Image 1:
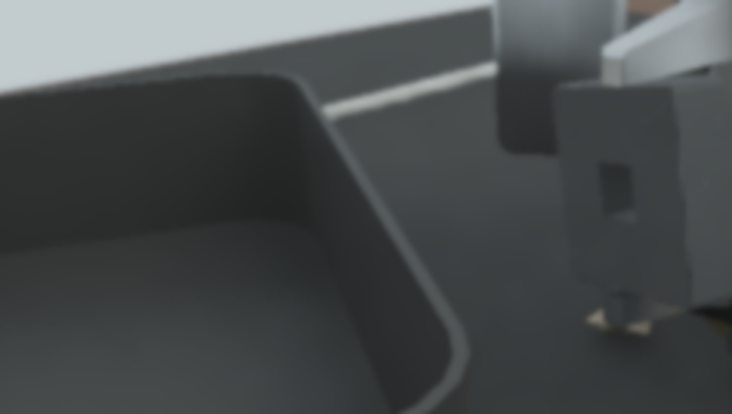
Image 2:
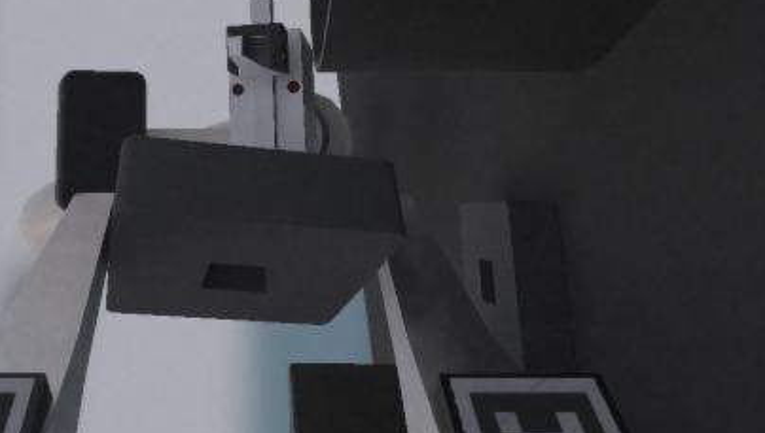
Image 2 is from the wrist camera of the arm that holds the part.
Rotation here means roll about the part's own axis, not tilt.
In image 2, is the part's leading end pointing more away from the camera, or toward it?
away

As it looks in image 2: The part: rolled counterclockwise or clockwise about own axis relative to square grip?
clockwise
